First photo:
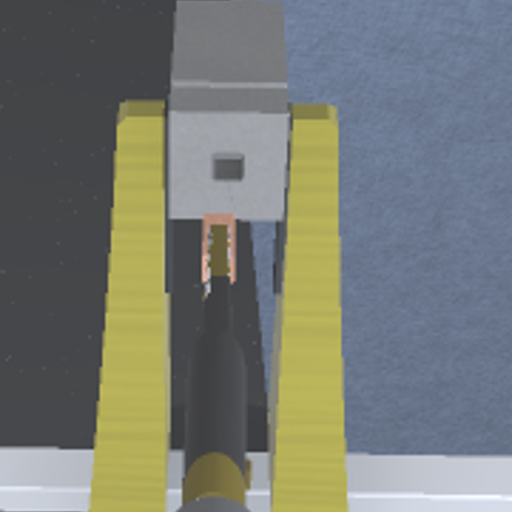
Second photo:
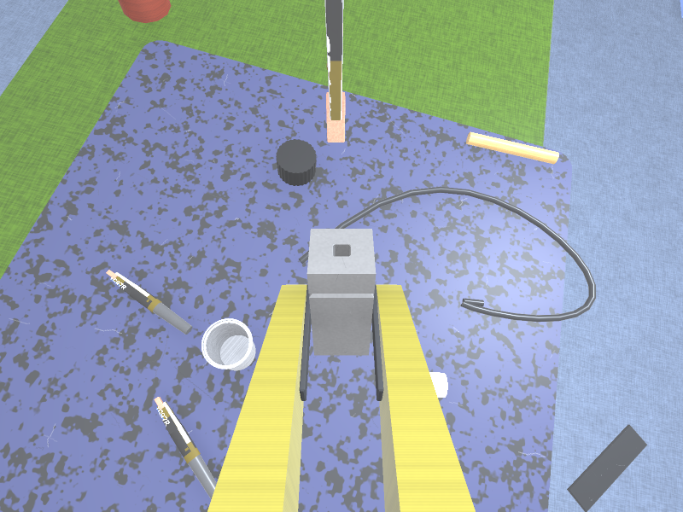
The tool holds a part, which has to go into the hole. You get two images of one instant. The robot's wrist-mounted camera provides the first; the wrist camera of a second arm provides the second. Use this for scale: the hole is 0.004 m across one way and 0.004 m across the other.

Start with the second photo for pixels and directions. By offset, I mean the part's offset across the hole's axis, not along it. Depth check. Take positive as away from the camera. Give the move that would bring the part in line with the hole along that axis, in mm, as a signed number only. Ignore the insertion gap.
-6.6
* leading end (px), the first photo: (219, 226)
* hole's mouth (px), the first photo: (227, 167)
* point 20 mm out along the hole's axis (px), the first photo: (227, 252)
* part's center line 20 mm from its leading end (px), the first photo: (217, 330)
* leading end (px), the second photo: (336, 138)
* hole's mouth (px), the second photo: (341, 250)
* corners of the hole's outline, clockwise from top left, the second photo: (333, 244), (349, 244), (350, 256), (332, 256)
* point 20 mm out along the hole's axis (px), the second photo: (341, 177)
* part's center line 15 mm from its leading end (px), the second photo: (335, 60)
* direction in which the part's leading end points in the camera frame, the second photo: [0.00, 0.71, 0.71]
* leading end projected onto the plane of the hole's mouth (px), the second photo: (337, 231)
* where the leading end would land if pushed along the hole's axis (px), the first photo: (220, 120)
